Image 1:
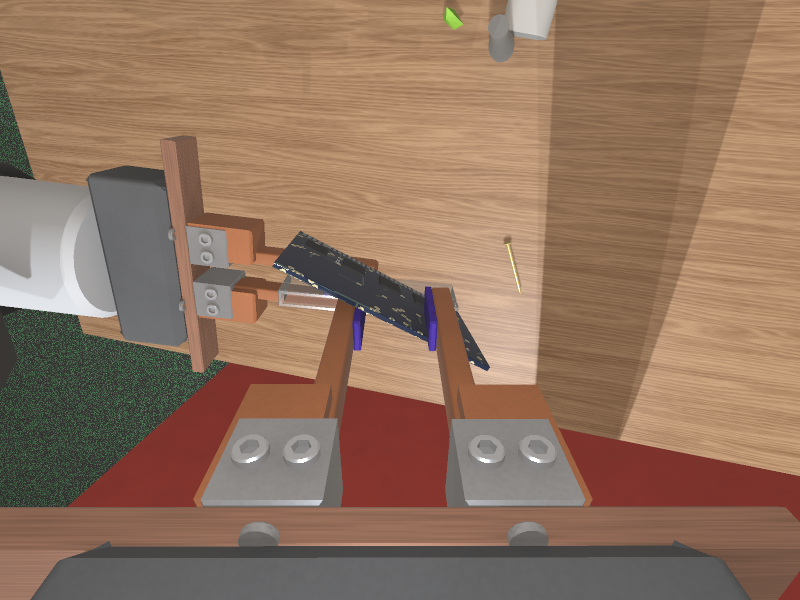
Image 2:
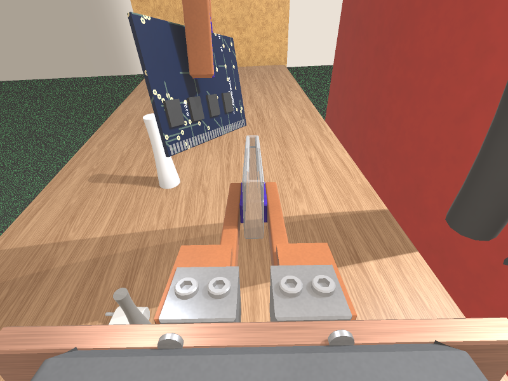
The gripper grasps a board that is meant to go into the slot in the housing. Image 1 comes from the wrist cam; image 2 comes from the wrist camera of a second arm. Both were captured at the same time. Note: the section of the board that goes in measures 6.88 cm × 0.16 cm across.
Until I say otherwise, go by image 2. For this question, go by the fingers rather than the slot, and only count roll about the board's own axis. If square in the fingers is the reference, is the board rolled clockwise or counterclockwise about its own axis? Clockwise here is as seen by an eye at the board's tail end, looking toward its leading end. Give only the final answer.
clockwise
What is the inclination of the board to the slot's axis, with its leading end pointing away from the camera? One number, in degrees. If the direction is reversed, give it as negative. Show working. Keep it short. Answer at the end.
If it were straight, the board would be seen about 78° from end-on
It's seen about 82° from end-on
Its tail end leans 82 - 78 = 4° away from the camera, so its leading end points towards the camera
So: -4
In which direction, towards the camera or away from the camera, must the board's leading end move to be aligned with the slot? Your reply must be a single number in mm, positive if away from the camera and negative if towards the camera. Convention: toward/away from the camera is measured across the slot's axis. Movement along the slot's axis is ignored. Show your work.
Image 2: leading end at (215,137), slot at (252,151)
Image 1: leading end at (382,275), slot at (368,306)
Let g be the gap along the axis, d the offset away from image 2's camera, and s the offset to the right in image 2
s ≈ -17.2 mm
In image 2 it looks 7.0 mm out along the axis: 0.96 g + 0.26 d + 0.02 s = 7.0
In image 1 it looks 3.5 mm across the axis (right is positive): 0.99 d + 0.11 s = 3.5
Solving: g = 6.2 mm, d = 5.4 mm
So: -5.4
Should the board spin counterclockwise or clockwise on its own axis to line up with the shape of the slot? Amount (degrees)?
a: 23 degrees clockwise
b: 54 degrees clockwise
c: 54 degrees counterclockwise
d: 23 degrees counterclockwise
d
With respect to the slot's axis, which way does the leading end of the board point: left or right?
right
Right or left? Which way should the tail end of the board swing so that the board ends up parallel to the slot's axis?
right
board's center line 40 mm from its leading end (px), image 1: (387,313)
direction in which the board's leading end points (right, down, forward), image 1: [-0.08, -0.34, 0.94]
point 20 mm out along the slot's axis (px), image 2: (251,107)
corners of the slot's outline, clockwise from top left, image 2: (249,136), (255,136), (257,178), (248,179)
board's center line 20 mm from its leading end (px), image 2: (206,93)
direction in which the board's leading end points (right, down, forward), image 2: [0.15, 0.93, 0.35]
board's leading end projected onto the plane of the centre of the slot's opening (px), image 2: (216,150)
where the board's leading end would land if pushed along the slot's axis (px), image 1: (382,269)
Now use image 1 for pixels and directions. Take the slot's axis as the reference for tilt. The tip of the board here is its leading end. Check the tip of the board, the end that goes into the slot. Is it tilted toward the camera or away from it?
Away from it
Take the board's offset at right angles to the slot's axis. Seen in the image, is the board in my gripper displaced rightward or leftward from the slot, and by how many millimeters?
Rightward, 4.0 mm
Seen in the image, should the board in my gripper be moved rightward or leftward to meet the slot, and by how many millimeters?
Leftward, 4.0 mm
